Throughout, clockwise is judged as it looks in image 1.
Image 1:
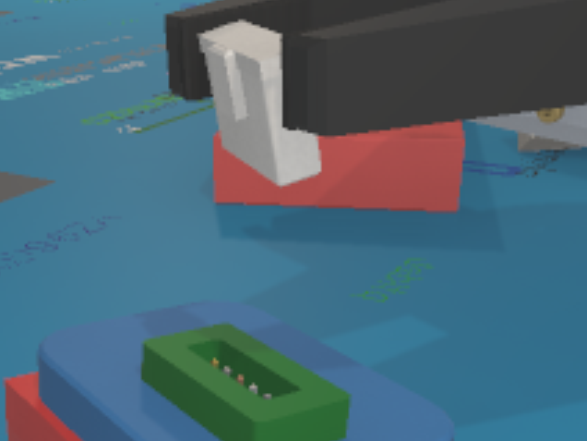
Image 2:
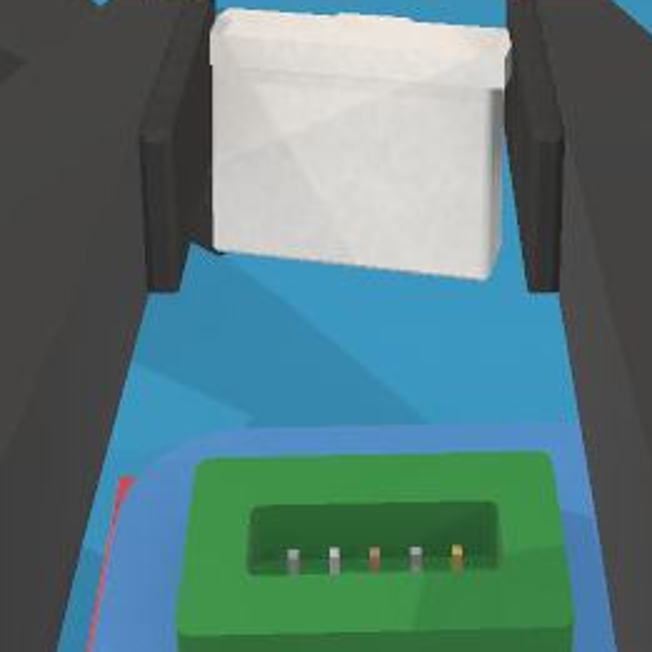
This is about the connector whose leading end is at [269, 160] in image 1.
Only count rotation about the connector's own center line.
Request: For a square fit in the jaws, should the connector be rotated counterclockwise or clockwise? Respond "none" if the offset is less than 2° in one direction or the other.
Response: counterclockwise
